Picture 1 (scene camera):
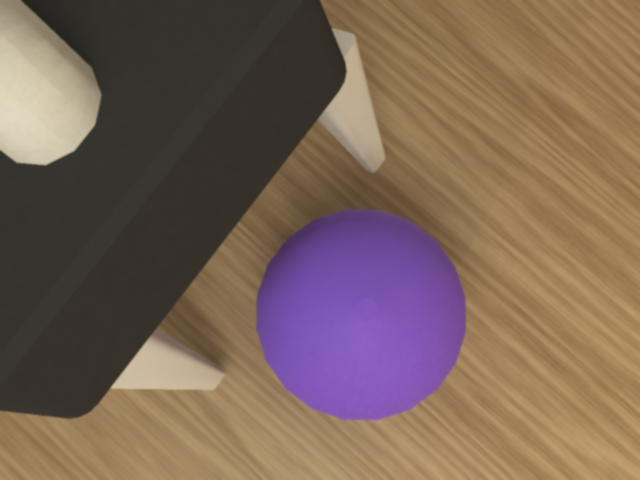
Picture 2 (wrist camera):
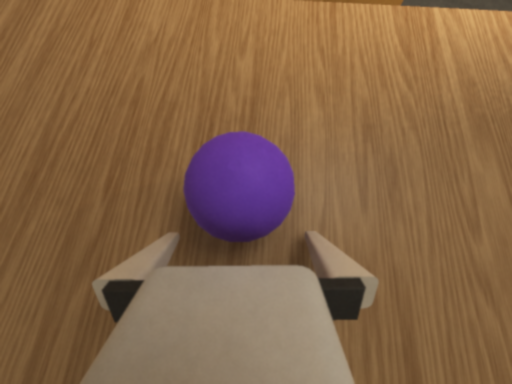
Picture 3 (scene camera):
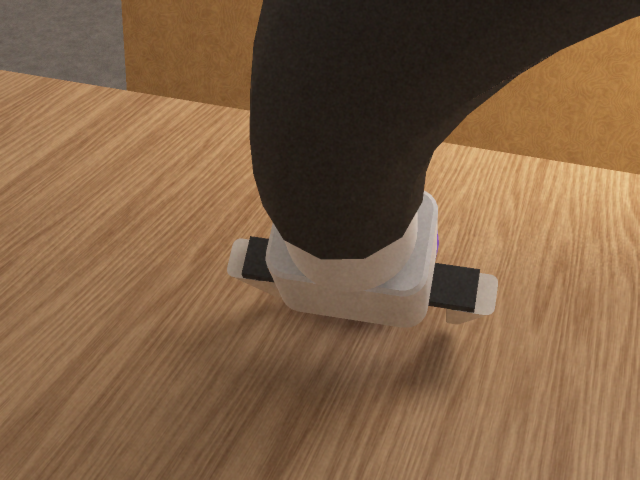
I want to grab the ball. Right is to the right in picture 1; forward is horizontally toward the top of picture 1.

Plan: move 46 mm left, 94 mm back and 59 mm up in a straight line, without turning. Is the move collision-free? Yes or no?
No
